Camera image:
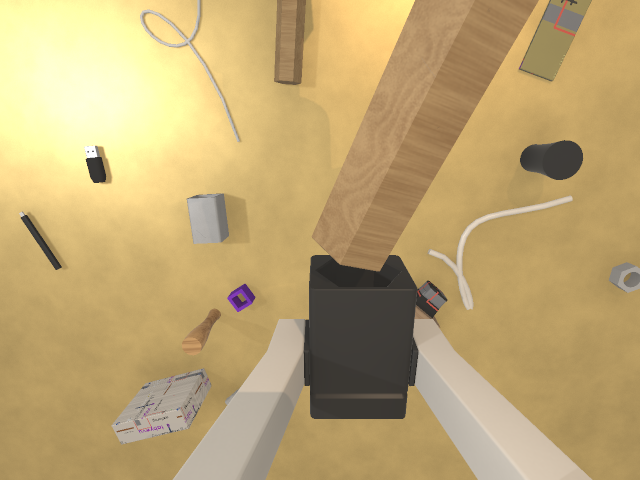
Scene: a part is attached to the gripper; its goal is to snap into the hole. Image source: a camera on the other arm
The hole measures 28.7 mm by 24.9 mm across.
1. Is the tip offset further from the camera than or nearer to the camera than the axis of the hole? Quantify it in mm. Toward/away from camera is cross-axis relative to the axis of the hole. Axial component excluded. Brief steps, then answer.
Tip at x=349, y=246, hole at x=359, y=270
Gap along the axis ≈ 10.9 mm
Pushed straight in, it lands at x=348, y=277
Its miss has a component of 8.2 px nearer to the camera
Scale that way ≈ 1.22 px/mm
Offset = 8.2 / 1.22 = 6.7 mm
Final answer: Nearer, 6.7 mm
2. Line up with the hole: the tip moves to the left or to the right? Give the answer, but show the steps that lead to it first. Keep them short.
Tip at x=349, y=246, hole at x=359, y=270
Gap along the axis ≈ 10.9 mm
Pushed straight in, it lands at x=348, y=277
Its miss has a component of 10.5 px to the left
Scale that way ≈ 3.02 px/mm
Offset = 10.5 / 3.02 = 3.5 mm
Final answer: Right
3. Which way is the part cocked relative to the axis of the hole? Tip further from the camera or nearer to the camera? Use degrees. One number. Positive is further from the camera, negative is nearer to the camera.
11
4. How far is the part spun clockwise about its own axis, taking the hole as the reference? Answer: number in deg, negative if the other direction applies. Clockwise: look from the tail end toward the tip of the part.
-15
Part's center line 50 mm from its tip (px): x=429, y=88
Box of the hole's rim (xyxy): [319, 256, 399, 286]
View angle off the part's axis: 61 degrees
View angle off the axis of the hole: 67 degrees
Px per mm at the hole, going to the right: 3.0
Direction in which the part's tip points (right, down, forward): [-0.36, 0.79, 0.50]
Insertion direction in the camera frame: [0.00, 0.95, 0.32]
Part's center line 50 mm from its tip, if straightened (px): x=353, y=72
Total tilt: 25 degrees
